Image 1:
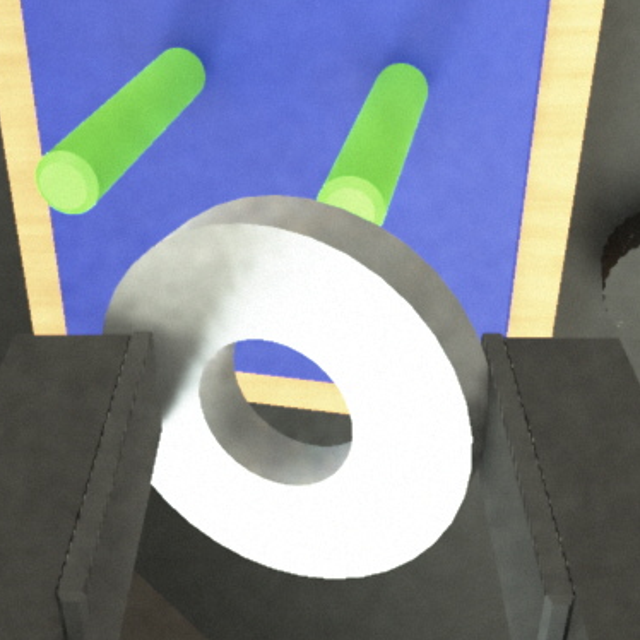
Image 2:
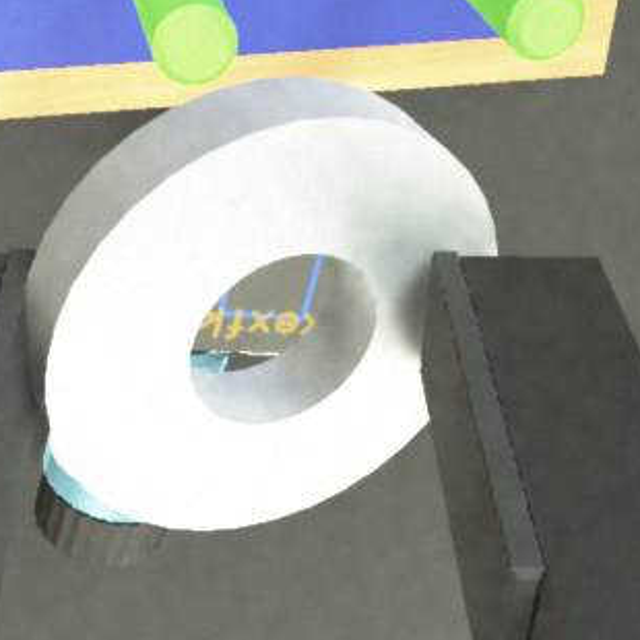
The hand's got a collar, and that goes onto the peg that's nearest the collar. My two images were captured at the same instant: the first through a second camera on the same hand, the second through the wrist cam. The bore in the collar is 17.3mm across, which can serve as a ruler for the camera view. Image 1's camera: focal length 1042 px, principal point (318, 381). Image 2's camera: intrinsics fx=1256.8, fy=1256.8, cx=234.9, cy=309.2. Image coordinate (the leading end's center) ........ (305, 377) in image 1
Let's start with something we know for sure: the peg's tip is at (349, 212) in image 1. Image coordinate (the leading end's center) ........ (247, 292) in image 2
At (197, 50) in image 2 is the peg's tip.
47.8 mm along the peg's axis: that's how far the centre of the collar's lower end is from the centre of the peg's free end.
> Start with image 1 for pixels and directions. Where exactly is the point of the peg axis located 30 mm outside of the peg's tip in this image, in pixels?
(307, 311)
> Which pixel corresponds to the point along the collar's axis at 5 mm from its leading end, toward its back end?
(286, 401)
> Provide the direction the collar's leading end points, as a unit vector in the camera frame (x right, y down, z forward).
[0.40, -0.48, 0.78]
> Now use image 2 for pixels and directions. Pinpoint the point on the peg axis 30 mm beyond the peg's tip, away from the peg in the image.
(247, 171)
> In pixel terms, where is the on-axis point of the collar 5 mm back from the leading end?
(270, 323)
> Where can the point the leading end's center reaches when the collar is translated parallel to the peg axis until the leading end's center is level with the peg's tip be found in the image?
(167, 68)
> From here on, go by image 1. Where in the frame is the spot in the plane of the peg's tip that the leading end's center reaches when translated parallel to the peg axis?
(373, 201)
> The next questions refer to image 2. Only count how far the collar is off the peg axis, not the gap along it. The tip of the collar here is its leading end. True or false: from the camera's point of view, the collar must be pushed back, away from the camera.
False
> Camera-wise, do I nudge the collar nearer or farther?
nearer
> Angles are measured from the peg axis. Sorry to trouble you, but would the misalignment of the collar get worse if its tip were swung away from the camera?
No
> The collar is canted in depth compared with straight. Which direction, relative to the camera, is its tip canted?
Toward the camera
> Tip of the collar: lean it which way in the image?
Right
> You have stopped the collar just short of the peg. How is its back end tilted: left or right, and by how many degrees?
Right, 11°
